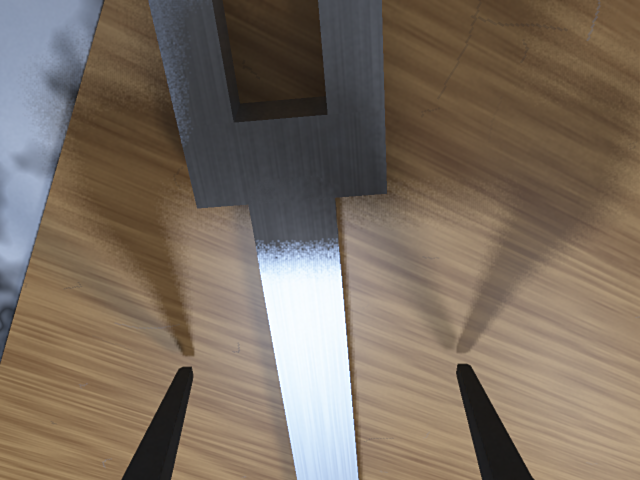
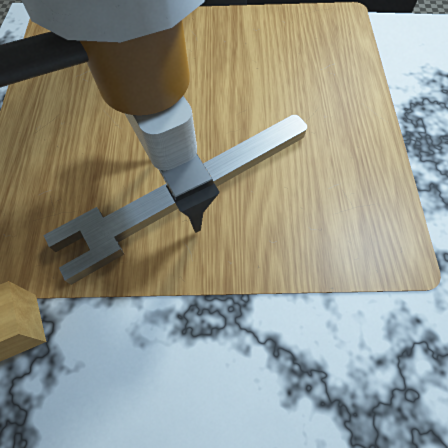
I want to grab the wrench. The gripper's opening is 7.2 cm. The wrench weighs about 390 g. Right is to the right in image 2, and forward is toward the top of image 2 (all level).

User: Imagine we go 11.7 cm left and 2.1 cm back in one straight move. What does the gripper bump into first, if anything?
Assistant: The wrench
